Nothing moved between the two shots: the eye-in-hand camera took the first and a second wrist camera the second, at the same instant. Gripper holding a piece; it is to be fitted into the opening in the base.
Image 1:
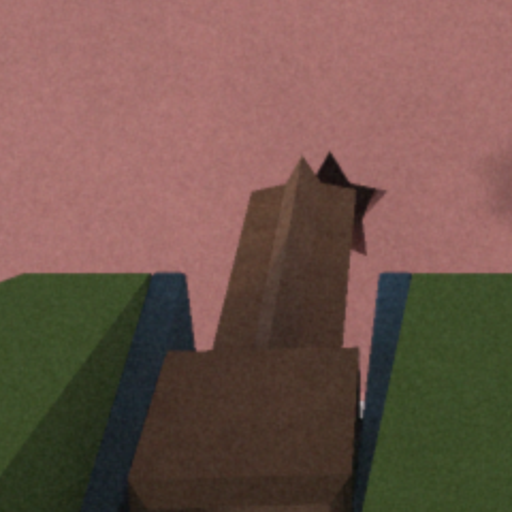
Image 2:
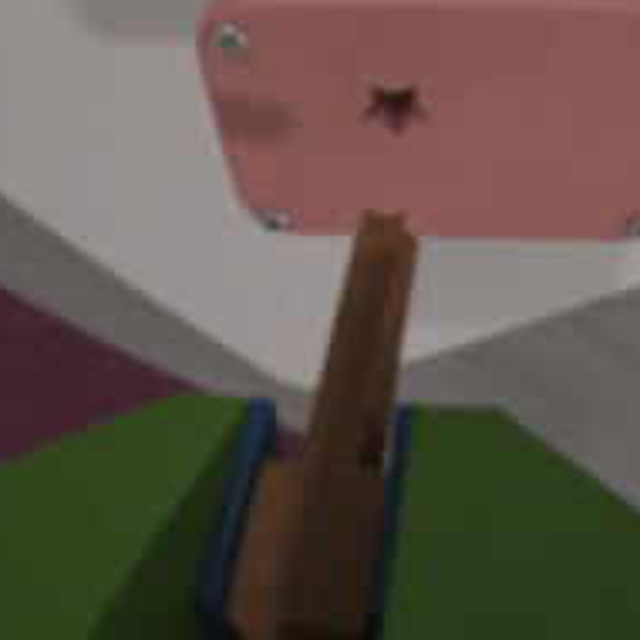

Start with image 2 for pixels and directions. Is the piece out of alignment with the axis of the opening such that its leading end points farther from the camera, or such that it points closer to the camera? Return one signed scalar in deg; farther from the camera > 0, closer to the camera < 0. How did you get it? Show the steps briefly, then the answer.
Leading end at [386, 231]
30 mm back along its center line: [341, 450]
If it were straight, that would be at [365, 475]
The difference has a component of 17.7 px closer to the camera
At about 3.94 px/mm, that's 17.7 / 3.94 = 4.5 mm
Its back end leans asin(4.5 / 30) = 9° that way, so its leading end points farther from the camera
So: 9
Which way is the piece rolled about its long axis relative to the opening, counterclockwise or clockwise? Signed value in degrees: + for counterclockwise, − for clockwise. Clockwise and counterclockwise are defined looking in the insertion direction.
0
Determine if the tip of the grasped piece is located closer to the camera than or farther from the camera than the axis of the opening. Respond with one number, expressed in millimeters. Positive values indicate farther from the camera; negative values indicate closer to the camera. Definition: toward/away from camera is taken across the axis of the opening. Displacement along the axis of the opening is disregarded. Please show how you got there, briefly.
Image 2: leading end at [386, 231], opening at [394, 109]
Image 1: leading end at [304, 206], opening at [331, 209]
Let g be the gap along the axis, d the offset away from image 2's camera, and s the offset to the right in image 2
s ≈ 0.5 mm
In image 2 it looks 14.1 mm out along the axis: 0.67 g + 0.75 d = 14.1
In image 1 it looks 0.7 mm out along the axis: 0.23 g - 0.91 d + 0.34 s = 0.7
Solving: g = 16.9 mm, d = 3.7 mm
So: 3.7
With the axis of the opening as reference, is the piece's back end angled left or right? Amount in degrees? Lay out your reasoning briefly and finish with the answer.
Leading end at [386, 231]
30 mm back along its center line: [341, 450]
If it were straight, that would be at [365, 475]
The difference has a component of 25.4 px left
At about 10.78 px/mm, that's 25.4 / 10.78 = 2.4 mm
Its back end leans asin(2.4 / 30) = 5° that way, so its leading end points right
So: 5 degrees left
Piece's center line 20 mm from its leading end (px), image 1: [286, 319]
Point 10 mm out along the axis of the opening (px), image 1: [317, 235]
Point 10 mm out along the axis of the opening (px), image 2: [388, 165]
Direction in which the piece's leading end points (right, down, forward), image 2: [0.09, -0.66, 0.74]
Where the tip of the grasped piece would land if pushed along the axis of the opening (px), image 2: [396, 131]
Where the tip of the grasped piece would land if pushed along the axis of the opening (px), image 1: [329, 164]
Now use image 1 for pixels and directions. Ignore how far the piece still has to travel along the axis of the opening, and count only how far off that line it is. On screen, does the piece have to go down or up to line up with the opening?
Down
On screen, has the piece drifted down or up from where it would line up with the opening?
Up
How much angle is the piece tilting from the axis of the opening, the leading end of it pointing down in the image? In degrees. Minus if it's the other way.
-9
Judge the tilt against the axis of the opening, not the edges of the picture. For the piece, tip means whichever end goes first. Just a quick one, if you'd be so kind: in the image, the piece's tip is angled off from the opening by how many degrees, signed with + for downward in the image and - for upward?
-9°
